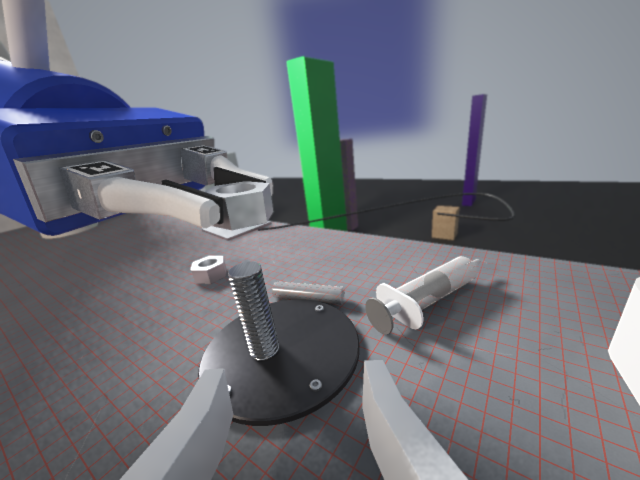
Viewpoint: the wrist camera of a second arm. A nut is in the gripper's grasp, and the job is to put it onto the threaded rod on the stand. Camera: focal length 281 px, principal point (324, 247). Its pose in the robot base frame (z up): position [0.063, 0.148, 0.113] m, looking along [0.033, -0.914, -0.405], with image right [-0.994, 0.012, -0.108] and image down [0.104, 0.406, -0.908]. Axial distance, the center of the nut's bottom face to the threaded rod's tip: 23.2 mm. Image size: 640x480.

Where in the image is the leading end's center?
(242, 218)

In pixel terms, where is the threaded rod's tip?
(244, 268)

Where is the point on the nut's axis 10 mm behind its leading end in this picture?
(238, 196)

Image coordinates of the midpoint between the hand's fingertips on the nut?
(245, 201)

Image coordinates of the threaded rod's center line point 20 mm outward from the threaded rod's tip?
(234, 228)

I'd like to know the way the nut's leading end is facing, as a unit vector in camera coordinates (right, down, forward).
[0.05, 0.90, 0.42]

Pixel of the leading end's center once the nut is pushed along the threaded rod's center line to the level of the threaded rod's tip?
(253, 264)

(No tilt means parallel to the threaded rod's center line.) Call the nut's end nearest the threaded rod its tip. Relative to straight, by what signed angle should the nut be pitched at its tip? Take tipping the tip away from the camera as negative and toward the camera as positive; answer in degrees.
+2°

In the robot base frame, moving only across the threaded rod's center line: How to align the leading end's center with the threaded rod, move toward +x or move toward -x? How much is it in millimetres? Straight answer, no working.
3.3 mm +x

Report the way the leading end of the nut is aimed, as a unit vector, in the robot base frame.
[0.05, -0.02, -1.00]

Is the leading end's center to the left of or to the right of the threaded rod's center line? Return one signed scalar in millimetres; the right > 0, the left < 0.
4.3

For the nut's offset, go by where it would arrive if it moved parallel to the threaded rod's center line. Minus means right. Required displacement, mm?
4.3 mm

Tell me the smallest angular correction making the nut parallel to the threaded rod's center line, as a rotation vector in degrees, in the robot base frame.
[1, 3, 0]

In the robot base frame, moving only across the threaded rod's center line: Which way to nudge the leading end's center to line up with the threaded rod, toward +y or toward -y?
+y

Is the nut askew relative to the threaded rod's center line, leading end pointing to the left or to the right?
left

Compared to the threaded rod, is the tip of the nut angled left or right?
Left.

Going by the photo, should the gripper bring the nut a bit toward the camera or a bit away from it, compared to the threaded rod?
A bit toward the camera, 2.2 mm.
